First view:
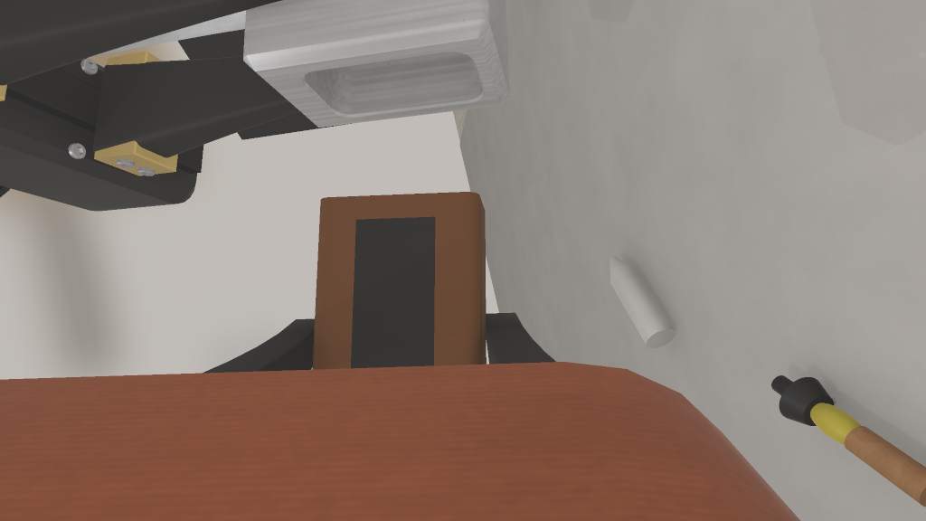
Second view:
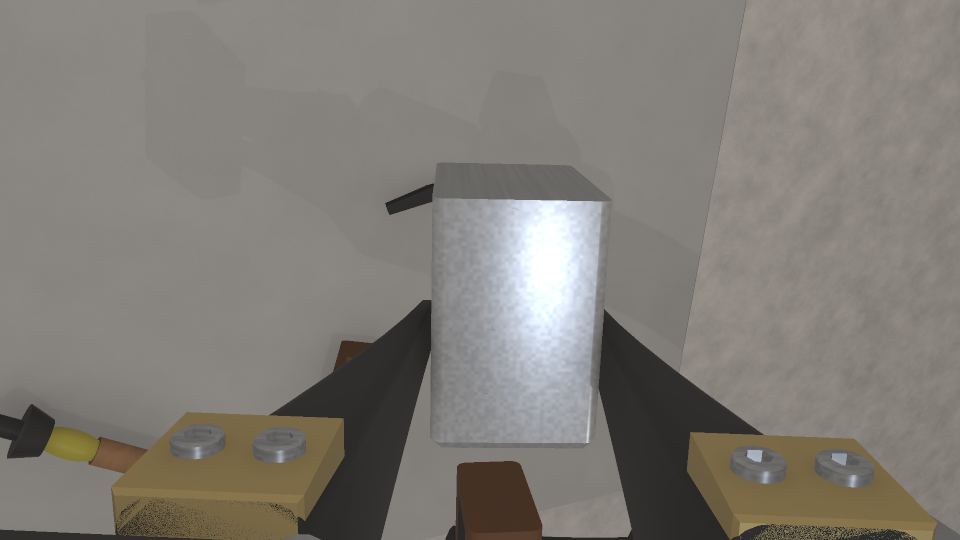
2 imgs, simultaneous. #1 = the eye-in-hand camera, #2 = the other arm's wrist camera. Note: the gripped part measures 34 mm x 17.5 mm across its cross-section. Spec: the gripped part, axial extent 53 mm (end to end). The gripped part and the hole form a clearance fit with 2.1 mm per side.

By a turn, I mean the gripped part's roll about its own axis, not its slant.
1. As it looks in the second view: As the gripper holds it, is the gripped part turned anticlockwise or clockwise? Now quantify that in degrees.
7.7° clockwise
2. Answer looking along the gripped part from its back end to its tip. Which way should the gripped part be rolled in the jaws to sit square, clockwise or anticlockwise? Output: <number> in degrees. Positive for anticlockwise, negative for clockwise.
-7.7
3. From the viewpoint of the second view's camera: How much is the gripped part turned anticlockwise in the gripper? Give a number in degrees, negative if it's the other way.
-7.7
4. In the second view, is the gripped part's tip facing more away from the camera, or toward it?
Toward
